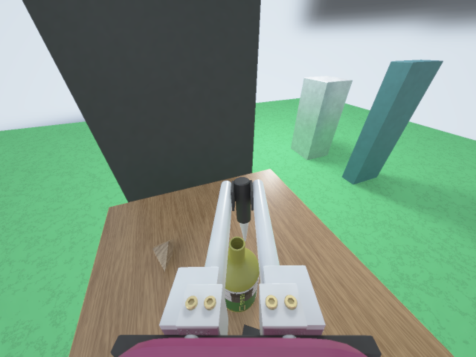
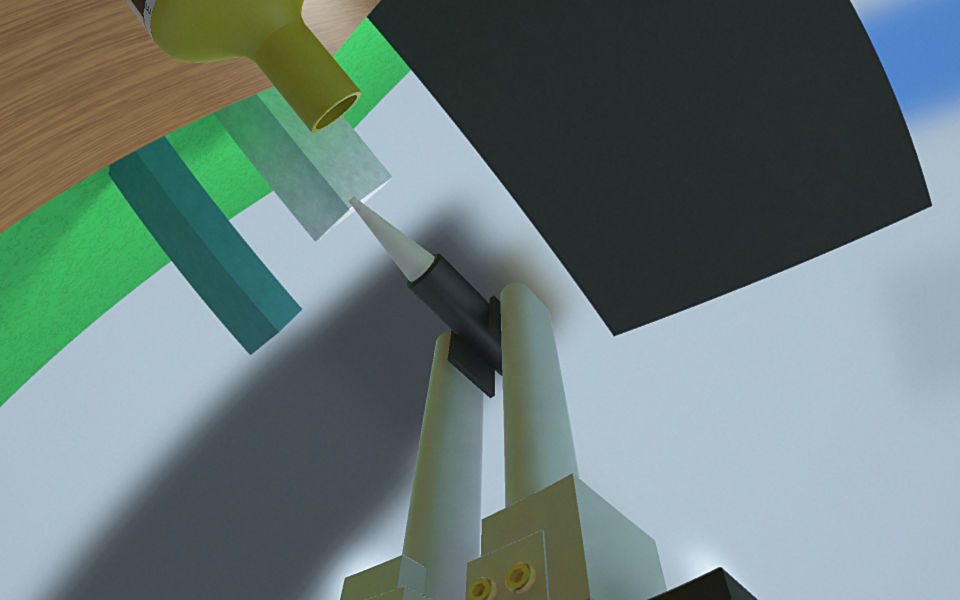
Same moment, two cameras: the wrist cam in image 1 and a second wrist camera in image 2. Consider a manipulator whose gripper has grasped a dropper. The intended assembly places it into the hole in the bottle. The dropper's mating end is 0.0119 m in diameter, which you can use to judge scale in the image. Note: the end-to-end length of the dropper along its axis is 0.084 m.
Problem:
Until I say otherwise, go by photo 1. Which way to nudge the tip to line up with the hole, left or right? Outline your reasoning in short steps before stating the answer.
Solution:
Tip at (245, 240), hole at (237, 243)
Gap along the axis ≈ 28.0 mm
Pushed straight in, it lands at (244, 253)
Its miss has a component of 7.5 px right
Scale that way ≈ 0.74 px/mm
Offset = 7.5 / 0.74 = 10.1 mm
Final answer: left

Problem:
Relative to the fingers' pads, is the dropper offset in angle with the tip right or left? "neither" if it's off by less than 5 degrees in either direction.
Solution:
neither

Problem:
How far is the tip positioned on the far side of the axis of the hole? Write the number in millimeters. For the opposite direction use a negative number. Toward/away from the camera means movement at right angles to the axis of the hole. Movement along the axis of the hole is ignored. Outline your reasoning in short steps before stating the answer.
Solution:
Photo 1: tip at (245, 240), hole at (237, 243)
Photo 2: tip at (350, 198), hole at (336, 112)
Let g be the gap along the axis, d the offset away from photo 1's camera, and s the offset to the right in photo 1
s ≈ 10.1 mm
In photo 1 it looks 3.0 mm out along the axis: 0.55 g + 0.84 d - 0.03 s = 3.0
In photo 2 it looks 25.0 mm out along the axis: 0.98 g + 0.21 d + 0.07 s = 25.0
Solving: g = 27.9 mm, d = -14.3 mm
Final answer: -14.3

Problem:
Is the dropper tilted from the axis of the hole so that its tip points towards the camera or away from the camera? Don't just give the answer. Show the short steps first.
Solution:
If it were straight, the dropper would be seen about 34° from end-on
It's seen about 42° from end-on
Its rear end leans 42 - 34 = 8° away from the camera, so its tip points towards the camera
Final answer: towards
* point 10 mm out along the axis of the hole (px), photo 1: (237, 238)
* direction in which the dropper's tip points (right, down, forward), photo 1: [0.06, 0.87, 0.49]
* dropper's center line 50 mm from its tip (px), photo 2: (453, 300)
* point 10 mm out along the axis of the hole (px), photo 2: (353, 133)
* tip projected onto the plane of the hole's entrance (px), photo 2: (299, 134)

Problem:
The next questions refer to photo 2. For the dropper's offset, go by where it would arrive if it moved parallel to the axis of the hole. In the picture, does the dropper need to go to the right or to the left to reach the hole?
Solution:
It needs to go to the right.

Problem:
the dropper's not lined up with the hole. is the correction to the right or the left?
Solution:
to the right
